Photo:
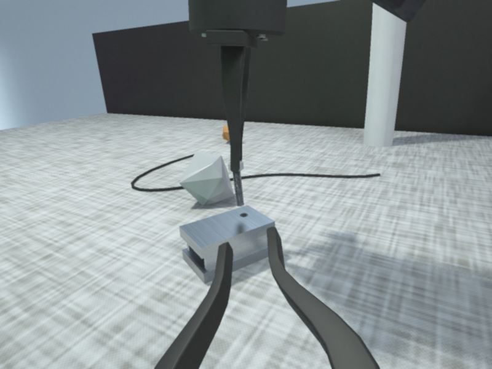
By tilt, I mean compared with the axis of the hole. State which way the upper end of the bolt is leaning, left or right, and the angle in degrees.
Left, 3 degrees
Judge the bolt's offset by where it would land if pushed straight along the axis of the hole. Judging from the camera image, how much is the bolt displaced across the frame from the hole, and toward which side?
2 mm toward the left
